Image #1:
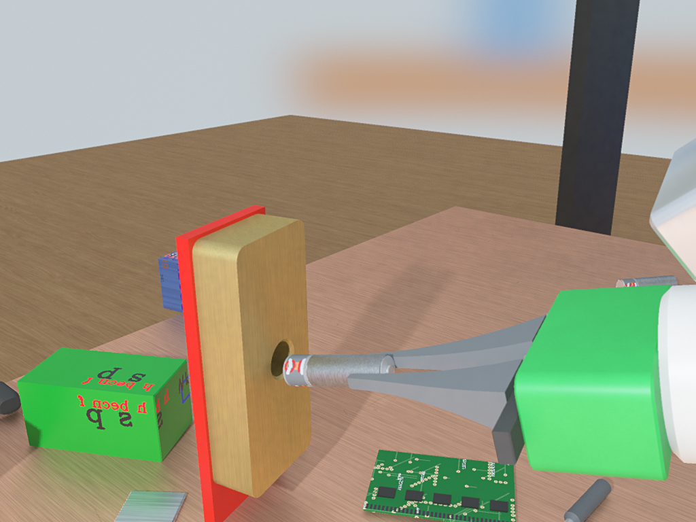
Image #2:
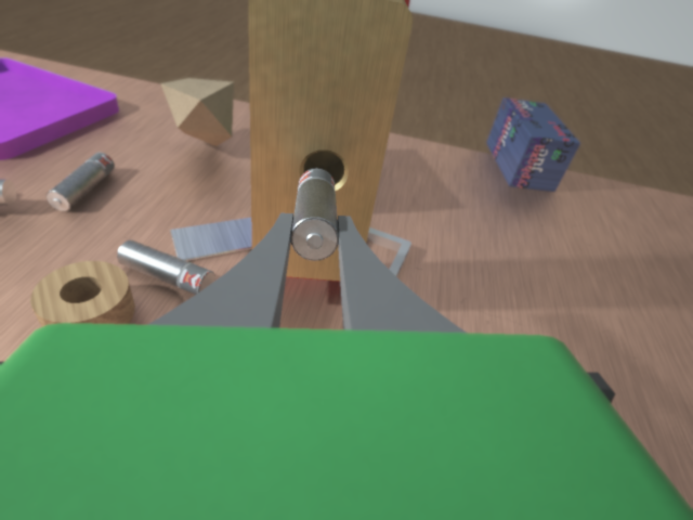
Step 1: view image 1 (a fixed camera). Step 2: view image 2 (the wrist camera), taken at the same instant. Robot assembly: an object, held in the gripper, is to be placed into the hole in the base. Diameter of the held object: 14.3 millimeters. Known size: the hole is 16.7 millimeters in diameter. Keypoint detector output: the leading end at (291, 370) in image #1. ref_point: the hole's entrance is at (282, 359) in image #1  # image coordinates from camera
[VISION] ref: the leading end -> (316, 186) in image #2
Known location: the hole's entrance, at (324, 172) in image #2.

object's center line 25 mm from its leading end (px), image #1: (338, 370)
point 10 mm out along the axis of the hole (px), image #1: (301, 364)
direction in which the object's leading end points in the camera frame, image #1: [-0.85, 0.08, 0.51]
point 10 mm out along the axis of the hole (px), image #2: (323, 185)
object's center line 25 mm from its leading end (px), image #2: (315, 209)
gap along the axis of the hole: 6.3 mm
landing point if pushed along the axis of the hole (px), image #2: (317, 177)
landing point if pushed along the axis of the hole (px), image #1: (280, 367)
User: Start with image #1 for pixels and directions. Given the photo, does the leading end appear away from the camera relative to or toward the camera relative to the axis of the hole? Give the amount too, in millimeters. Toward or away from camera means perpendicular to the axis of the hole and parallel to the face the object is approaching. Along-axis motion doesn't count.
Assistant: 0.5 mm toward
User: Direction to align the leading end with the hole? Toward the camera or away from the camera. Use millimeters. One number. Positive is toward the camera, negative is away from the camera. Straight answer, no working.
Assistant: -0.5
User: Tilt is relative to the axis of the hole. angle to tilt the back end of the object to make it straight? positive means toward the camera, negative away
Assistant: -8°
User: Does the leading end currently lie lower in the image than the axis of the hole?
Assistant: yes
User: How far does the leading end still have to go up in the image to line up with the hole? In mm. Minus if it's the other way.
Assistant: 3.8
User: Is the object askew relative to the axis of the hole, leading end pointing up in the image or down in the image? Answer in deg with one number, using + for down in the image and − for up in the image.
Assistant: 11
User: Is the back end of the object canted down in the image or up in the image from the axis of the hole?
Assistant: up
